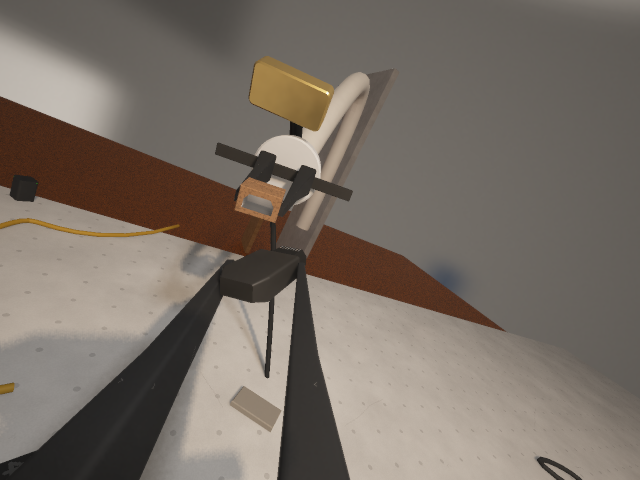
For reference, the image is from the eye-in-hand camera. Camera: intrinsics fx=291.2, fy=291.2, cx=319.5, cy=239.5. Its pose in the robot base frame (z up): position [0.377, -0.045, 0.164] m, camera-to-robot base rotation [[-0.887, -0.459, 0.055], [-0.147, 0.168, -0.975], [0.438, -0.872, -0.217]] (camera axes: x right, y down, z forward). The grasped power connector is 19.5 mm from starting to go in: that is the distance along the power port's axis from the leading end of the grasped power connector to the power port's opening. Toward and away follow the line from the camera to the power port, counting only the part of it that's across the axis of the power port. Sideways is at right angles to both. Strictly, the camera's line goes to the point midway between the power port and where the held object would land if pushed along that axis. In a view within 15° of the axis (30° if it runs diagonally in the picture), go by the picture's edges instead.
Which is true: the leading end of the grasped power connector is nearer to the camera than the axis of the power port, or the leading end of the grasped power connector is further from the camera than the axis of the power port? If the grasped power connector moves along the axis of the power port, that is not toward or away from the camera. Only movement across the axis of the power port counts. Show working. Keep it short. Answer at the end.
Leading end at (291, 254), power port at (258, 204)
Gap along the axis ≈ 19.5 mm
Pushed straight in, it lands at (294, 240)
Its miss has a component of 22.0 px further from the camera
Scale that way ≈ 1.7 px/mm
Offset = 22.0 / 1.7 = 12.9 mm
=> further

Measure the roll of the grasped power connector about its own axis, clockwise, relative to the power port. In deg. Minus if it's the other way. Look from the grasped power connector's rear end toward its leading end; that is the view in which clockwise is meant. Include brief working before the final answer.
Across its leading end, its midline runs from (291, 262) to (292, 247)
Matched to the power port, that would run from (289, 261) to (294, 248)
So it's rolled about 16° anticlockwise
=> -16

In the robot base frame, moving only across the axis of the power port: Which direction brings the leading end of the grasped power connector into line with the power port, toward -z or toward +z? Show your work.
Move to the right ≈ -24.7 mm, along [-0.97, -0.24, 0.10]
Move further from the camera ≈ -12.9 mm, along [-0.07, -0.14, -0.99]
z: -24.7 × 0.1 + -12.9 × -0.99 = 10.3 mm
=> +z

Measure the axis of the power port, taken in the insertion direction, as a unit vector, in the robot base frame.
[0.25, -0.96, 0.12]

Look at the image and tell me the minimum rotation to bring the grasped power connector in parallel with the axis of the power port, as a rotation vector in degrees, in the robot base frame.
[2, 3, 23]

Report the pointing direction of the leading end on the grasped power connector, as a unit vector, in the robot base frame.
[-0.15, -0.98, 0.15]

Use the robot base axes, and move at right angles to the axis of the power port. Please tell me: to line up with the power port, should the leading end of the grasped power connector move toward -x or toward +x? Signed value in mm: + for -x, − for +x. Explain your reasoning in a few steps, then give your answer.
Move to the right ≈ -24.7 mm, along [-0.97, -0.24, 0.10]
Move further from the camera ≈ -12.9 mm, along [-0.07, -0.14, -0.99]
x: -24.7 × -0.97 + -12.9 × -0.07 = 24.9 mm
=> -24.9

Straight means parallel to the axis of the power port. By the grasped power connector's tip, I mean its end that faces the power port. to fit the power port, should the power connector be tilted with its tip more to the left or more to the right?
left

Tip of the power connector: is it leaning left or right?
Right.

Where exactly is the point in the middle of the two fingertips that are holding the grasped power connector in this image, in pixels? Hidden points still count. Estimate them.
(266, 266)

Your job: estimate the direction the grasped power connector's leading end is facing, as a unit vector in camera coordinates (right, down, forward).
[0.35, -0.22, 0.91]
